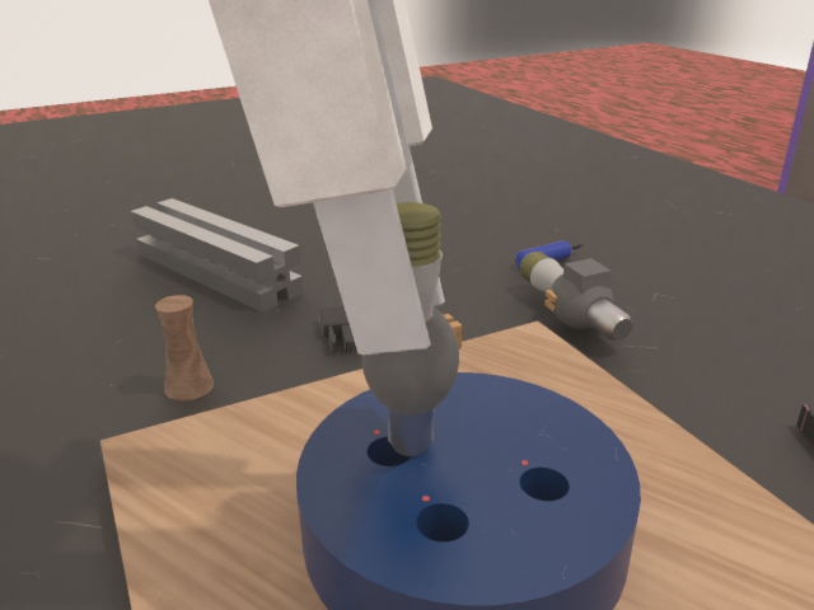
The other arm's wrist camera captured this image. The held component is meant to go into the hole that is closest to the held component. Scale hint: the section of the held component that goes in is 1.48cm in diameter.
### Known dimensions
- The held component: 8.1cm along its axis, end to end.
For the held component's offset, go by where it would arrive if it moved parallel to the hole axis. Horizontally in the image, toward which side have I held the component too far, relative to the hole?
The right.
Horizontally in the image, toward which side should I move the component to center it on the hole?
The left.
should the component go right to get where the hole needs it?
no
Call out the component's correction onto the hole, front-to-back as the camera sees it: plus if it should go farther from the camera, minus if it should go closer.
-2.4 mm
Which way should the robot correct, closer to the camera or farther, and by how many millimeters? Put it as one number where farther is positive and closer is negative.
-2.4 mm
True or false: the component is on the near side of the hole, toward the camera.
False
